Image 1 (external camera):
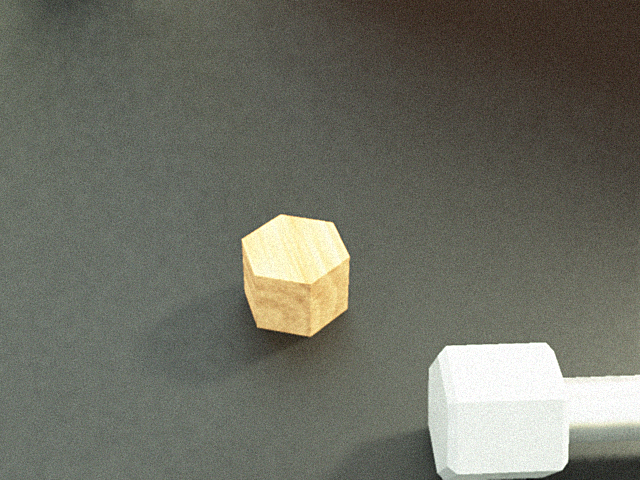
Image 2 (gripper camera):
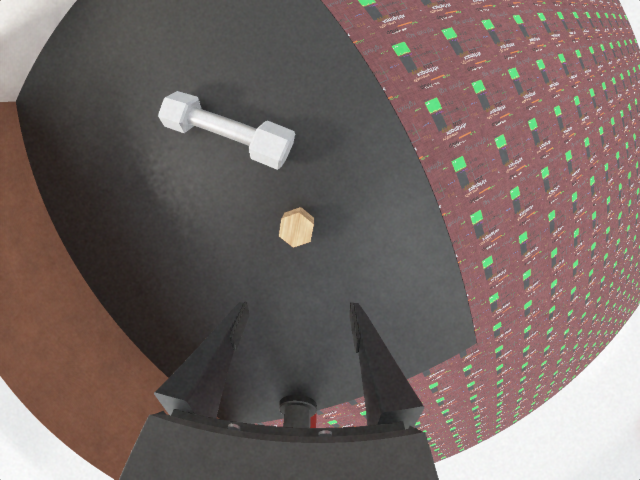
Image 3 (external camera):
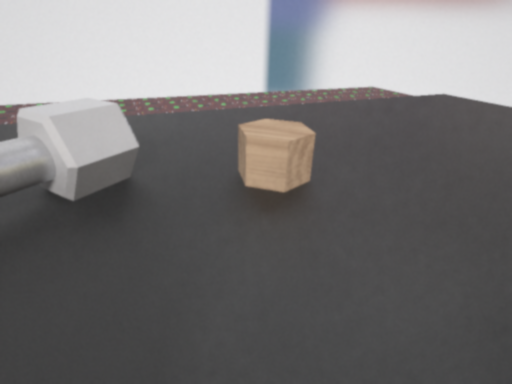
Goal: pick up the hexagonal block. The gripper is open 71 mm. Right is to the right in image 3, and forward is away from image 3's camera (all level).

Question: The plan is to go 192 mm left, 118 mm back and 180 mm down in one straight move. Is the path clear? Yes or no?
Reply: No
